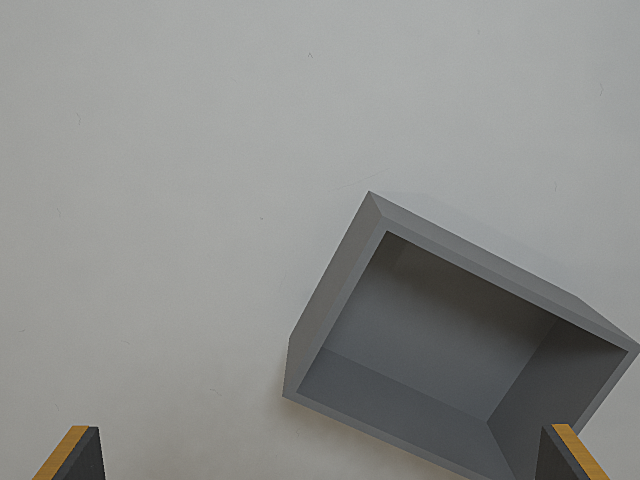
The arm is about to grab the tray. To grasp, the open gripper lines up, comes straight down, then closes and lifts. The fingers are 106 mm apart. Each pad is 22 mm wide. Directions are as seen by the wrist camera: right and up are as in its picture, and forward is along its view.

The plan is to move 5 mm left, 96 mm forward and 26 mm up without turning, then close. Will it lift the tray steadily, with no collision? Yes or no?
Yes
